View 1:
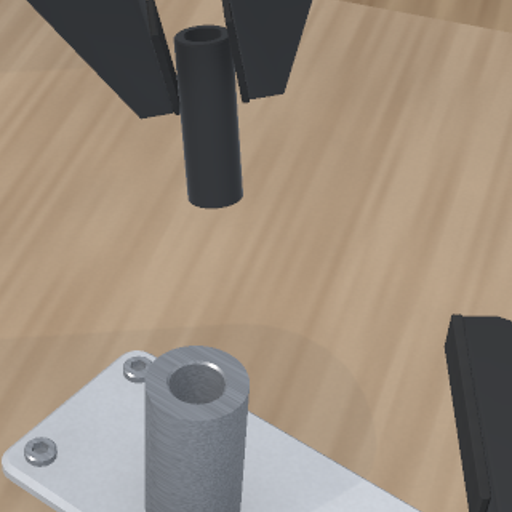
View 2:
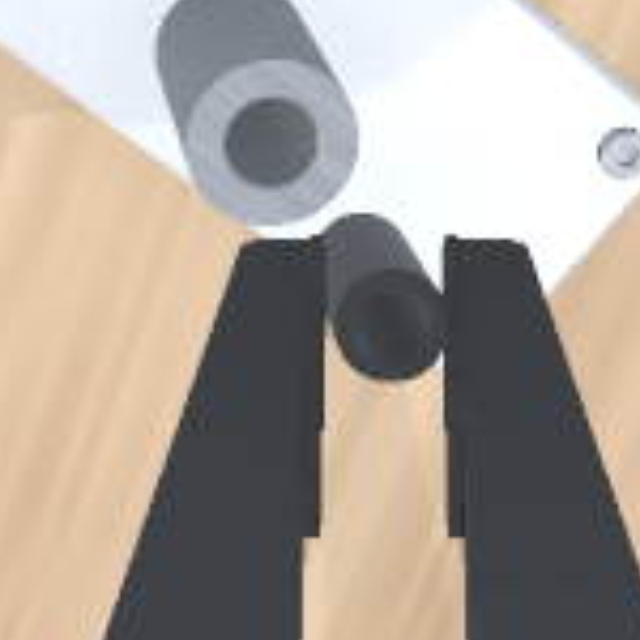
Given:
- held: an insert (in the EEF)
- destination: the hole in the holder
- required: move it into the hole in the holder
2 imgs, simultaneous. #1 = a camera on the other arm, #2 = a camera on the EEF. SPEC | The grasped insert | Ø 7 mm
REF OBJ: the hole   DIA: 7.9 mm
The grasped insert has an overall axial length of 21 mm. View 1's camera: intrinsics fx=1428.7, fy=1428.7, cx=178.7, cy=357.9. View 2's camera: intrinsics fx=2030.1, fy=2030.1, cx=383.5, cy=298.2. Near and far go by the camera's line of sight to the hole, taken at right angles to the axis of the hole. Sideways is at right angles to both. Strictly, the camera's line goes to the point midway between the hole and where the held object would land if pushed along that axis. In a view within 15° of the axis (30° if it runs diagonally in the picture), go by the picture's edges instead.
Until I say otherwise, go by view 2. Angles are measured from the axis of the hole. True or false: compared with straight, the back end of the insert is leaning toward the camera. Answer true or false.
true
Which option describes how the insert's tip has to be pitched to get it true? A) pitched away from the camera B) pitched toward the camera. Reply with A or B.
B
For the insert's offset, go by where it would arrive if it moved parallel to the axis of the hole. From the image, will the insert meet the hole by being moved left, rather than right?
Yes
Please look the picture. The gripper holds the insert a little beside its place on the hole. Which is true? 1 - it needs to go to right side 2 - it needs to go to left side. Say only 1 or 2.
2
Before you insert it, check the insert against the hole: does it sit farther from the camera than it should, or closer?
Closer
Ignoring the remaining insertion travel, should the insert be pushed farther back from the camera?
Yes.
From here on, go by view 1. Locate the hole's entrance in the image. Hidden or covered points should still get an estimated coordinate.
[197, 382]
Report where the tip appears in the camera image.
[215, 196]
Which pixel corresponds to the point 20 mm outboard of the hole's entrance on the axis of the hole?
[201, 274]
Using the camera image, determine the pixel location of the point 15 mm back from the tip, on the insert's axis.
[206, 84]
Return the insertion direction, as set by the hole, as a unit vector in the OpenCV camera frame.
[-0.02, 0.71, 0.70]
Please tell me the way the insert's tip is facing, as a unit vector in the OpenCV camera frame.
[0.08, 0.84, 0.54]
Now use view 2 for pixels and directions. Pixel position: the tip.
[360, 261]
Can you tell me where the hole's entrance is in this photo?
[272, 144]
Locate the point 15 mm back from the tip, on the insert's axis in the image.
[382, 305]
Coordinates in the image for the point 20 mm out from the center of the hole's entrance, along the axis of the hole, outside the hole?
[312, 232]
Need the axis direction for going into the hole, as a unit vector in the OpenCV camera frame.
[-0.20, -0.40, 0.90]
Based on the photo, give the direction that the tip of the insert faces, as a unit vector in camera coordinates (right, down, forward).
[-0.10, -0.20, 0.97]
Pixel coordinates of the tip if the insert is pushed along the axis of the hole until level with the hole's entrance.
[291, 119]
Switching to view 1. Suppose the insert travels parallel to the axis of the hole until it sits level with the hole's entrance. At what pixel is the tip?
[207, 371]
